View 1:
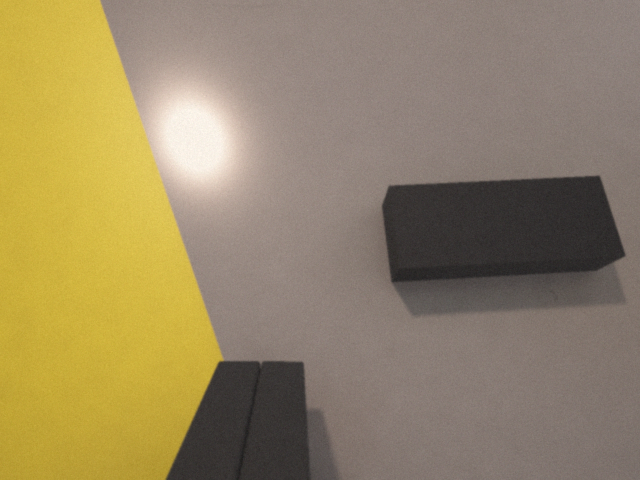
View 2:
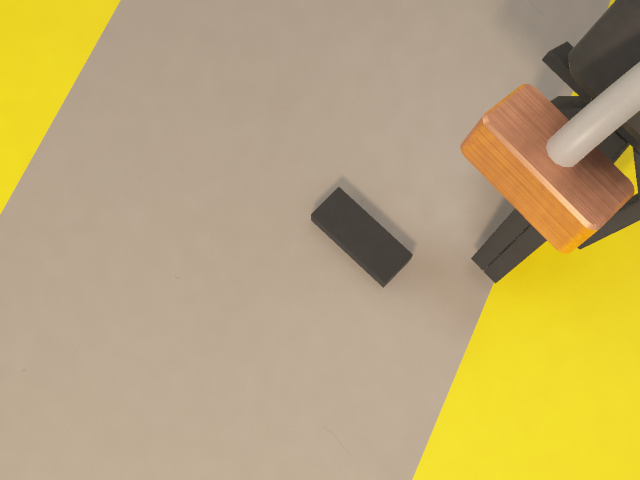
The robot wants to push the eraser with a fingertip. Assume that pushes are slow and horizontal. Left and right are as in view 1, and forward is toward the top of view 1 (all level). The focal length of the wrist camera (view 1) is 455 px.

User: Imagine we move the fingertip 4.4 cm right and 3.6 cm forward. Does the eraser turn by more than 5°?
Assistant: Yes.

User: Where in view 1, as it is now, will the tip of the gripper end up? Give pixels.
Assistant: (454, 238)
